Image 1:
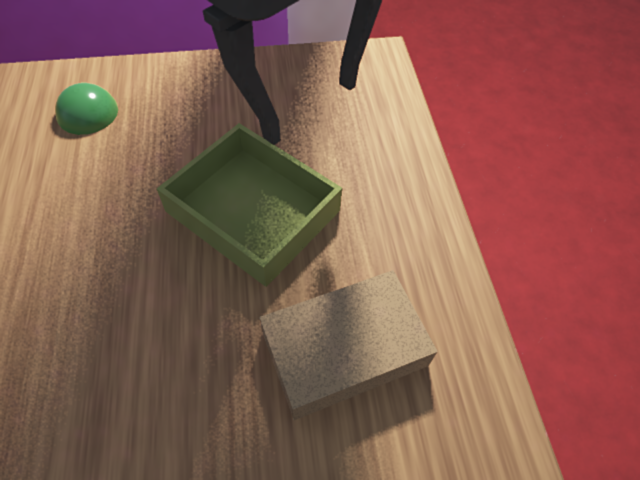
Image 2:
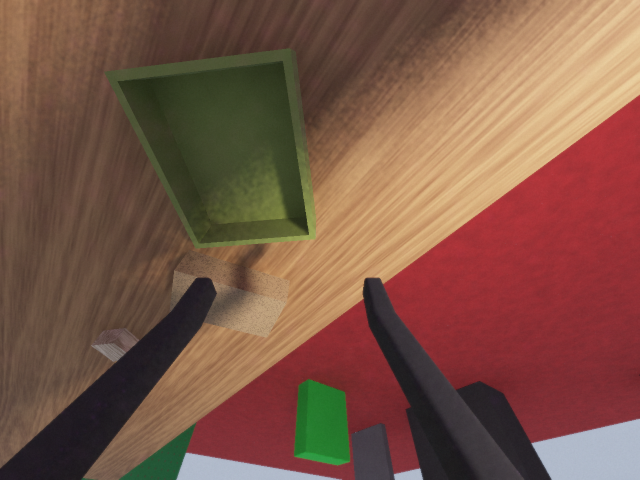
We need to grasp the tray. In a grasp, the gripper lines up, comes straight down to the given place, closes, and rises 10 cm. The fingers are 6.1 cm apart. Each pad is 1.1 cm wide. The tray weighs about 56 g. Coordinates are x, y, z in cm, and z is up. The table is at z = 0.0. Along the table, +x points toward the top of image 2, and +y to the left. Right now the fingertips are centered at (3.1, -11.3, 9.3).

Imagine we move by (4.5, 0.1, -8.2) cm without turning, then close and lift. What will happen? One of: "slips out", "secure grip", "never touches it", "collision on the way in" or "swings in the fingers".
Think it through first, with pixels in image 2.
Open fingertips: (244, 126) and (349, 126)
Their height above the table: 1.1 cm
Way in: clear.
The fingers overlap it by 1.7 cm from their tips.
Width at the pads: 0.4 cm
Once gripped, the pads press on it head-on.
Weight: about 56 g
Center of mass: (240, 162), 4.5 cm horizontally from the middle of where it's gripped
The pads can hold that.
Answer: secure grip

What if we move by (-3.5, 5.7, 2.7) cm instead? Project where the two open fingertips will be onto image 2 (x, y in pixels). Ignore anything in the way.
(71, 396) and (222, 396)

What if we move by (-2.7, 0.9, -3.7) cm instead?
(234, 271) and (335, 271)

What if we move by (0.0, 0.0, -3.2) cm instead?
(236, 240) and (354, 240)

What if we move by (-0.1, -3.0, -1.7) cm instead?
(291, 261) and (421, 261)
